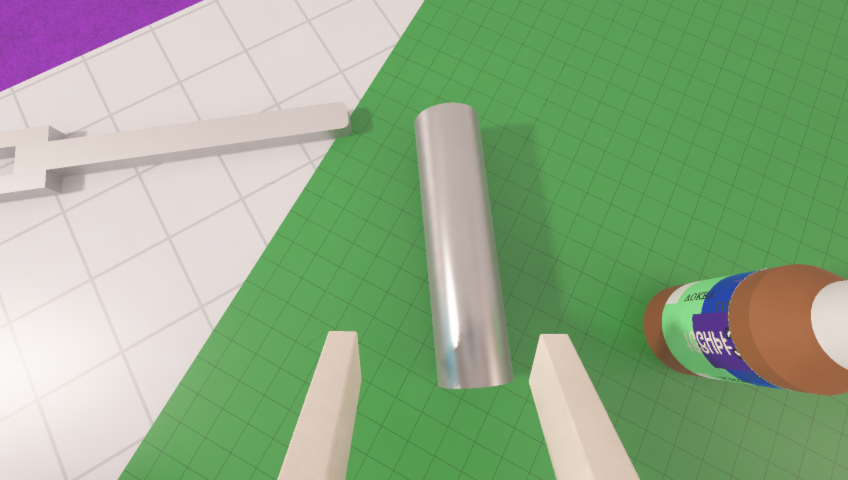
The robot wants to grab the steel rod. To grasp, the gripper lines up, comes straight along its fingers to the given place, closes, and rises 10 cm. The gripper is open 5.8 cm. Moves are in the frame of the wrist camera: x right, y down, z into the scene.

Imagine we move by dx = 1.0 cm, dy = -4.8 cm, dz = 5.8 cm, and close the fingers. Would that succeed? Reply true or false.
true

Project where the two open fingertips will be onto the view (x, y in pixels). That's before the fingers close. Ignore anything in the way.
(401, 219) and (521, 221)

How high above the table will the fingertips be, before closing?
1.6 cm

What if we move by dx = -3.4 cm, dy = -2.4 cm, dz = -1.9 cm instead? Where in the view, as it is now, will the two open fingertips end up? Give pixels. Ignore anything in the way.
(225, 292) and (431, 295)

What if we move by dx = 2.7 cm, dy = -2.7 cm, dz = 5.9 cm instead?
(435, 264) and (555, 266)

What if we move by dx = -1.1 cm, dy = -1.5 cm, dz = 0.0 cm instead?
(326, 312) and (501, 315)

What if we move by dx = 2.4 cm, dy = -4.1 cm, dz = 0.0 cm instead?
(433, 233) and (607, 236)
